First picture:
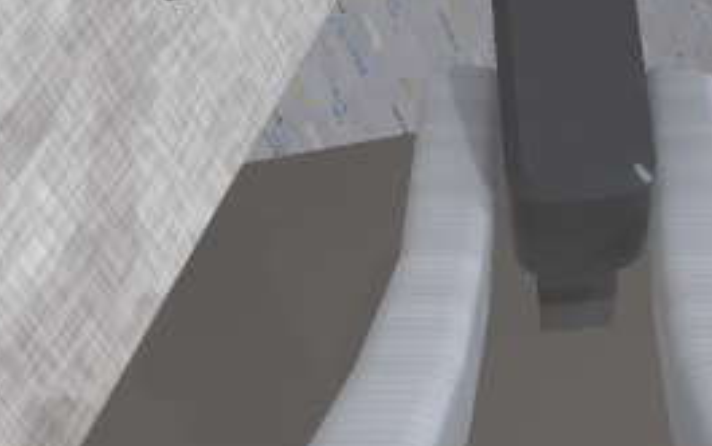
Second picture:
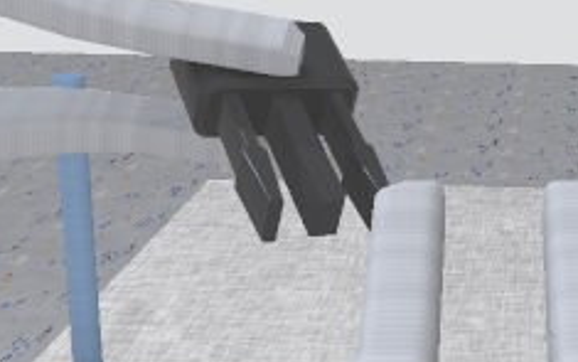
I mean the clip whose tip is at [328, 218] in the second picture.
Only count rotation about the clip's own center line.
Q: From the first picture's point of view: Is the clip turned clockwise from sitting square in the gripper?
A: no
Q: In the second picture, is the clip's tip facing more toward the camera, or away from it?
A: toward
